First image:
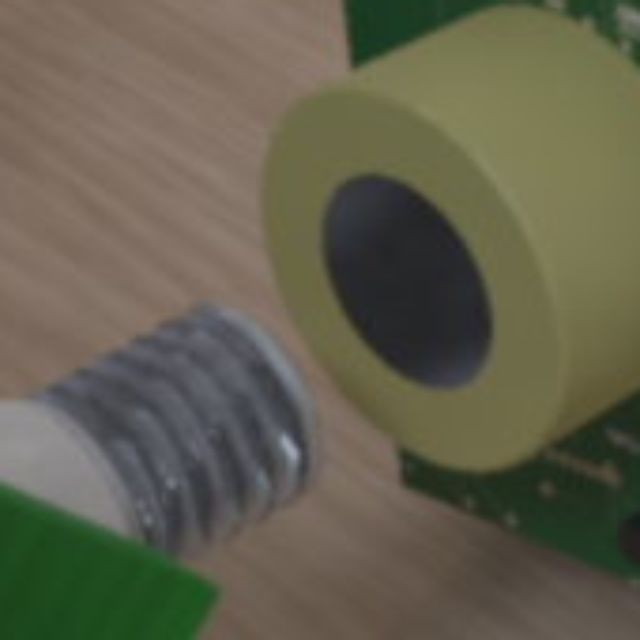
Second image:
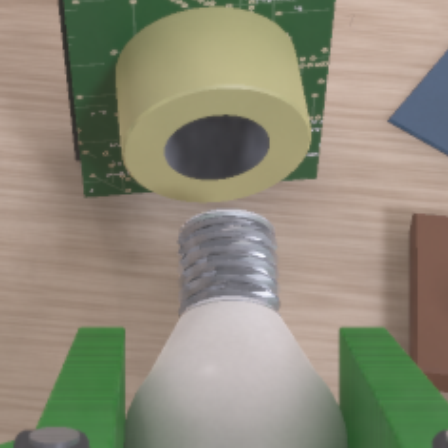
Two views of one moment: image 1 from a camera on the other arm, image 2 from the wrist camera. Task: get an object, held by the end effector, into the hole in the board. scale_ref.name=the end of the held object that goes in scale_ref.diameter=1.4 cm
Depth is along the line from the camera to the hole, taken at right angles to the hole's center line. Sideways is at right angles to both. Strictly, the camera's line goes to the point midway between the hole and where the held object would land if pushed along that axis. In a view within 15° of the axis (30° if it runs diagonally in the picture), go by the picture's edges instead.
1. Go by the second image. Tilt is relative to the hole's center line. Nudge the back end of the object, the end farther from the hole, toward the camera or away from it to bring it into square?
Toward the camera

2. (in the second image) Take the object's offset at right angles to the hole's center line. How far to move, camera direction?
2.3 mm toward the camera.

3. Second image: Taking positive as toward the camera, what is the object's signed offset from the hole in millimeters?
-2.3 mm
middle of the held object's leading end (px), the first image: [257, 397]
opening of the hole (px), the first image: [405, 283]
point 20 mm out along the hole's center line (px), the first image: [160, 416]
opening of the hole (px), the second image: [217, 148]
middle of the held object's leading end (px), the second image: [226, 231]
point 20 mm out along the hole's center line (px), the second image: [234, 267]
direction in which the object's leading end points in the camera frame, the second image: [0.00, -0.77, 0.64]
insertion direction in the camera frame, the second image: [-0.08, -0.72, 0.69]
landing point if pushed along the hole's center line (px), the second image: [216, 157]
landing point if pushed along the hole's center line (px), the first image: [408, 313]
